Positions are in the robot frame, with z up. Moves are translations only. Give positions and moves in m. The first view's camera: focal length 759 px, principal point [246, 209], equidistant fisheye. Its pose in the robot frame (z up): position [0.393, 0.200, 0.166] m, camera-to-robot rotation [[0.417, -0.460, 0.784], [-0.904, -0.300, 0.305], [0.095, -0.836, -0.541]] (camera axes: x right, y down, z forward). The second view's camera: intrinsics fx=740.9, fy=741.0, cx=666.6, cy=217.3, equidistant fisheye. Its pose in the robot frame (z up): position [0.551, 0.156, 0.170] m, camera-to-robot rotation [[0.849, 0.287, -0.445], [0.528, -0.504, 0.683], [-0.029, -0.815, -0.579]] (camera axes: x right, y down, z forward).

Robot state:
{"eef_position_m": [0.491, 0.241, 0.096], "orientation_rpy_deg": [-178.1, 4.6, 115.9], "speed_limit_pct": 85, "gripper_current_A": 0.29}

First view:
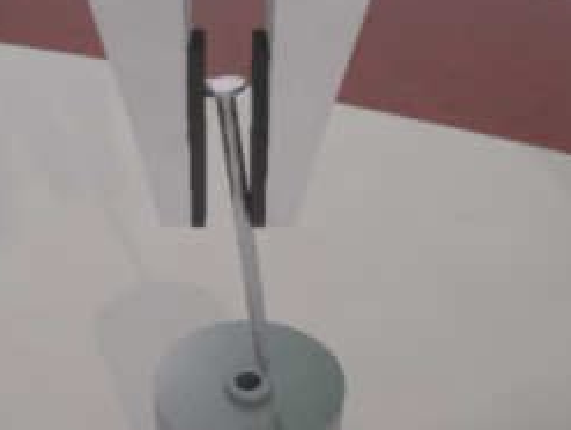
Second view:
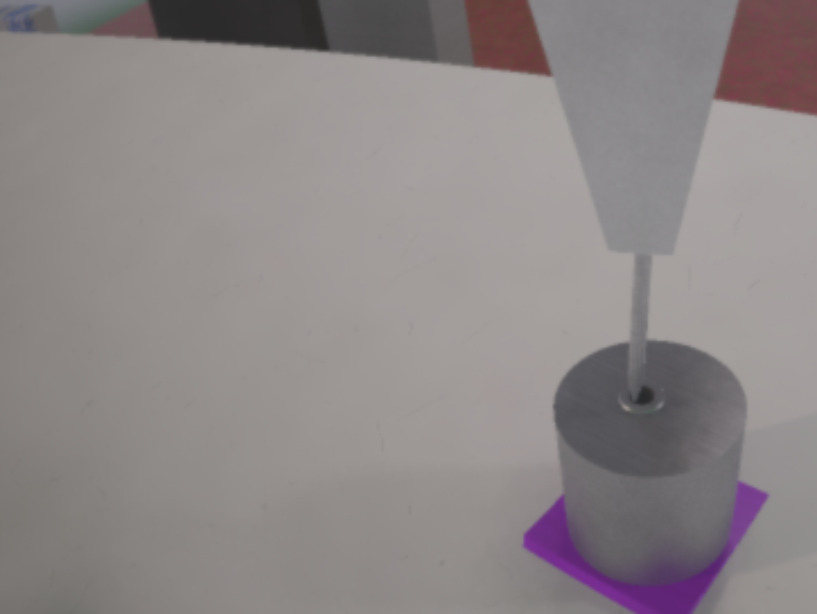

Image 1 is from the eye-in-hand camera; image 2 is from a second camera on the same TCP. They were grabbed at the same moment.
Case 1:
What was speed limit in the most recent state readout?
85%

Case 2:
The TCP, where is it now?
[0.491, 0.241, 0.096]

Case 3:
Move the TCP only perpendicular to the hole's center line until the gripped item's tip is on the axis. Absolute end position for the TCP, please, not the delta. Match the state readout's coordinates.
[0.490, 0.245, 0.096]

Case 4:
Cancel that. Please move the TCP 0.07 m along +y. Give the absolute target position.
[0.491, 0.311, 0.096]
